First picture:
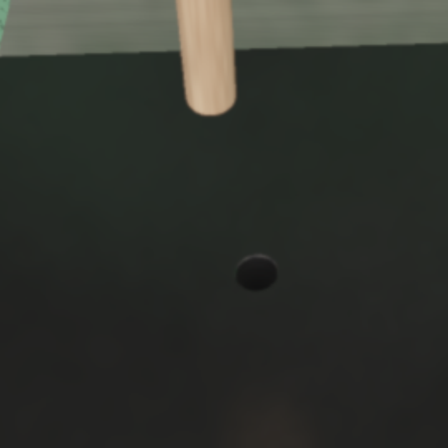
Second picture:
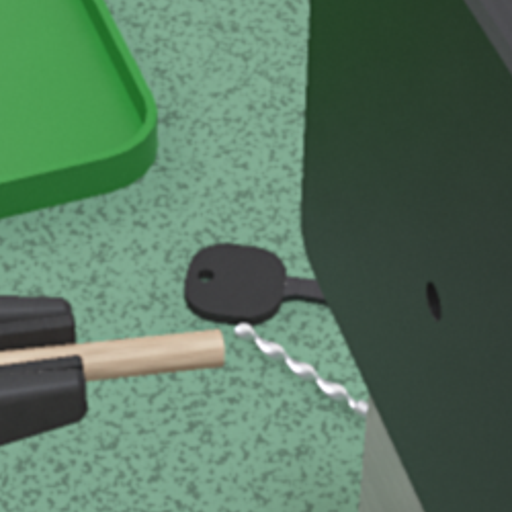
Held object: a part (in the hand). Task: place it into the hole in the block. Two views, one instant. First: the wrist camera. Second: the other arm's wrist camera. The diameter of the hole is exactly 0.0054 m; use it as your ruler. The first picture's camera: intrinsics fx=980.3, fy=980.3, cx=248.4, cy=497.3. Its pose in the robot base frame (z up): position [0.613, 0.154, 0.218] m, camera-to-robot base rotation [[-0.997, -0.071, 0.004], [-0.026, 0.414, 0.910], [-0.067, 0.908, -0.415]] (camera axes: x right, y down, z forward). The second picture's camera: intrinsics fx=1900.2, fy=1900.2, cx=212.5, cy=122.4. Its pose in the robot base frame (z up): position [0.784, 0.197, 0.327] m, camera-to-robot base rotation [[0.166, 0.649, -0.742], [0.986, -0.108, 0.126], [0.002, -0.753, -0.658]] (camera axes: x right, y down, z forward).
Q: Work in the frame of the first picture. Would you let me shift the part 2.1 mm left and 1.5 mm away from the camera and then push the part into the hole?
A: Not yet. That move goes the wrong way. Tilt the part's rear end 3.6° left and 5.0° away from the camera, pivoting on its tip. Move the part 2.1 mm right and 1.5 mm away from the camera. Then push it straight in.
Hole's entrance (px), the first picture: (256, 272)
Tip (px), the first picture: (211, 95)
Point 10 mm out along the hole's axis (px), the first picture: (249, 220)
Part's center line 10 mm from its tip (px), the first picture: (204, 13)
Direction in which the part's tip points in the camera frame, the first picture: [0.02, 0.35, 0.94]
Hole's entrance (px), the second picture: (433, 301)
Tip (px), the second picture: (220, 348)
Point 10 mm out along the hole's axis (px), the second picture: (363, 316)
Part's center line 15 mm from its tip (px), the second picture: (106, 360)
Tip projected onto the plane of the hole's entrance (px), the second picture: (439, 300)
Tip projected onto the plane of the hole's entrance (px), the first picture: (241, 284)
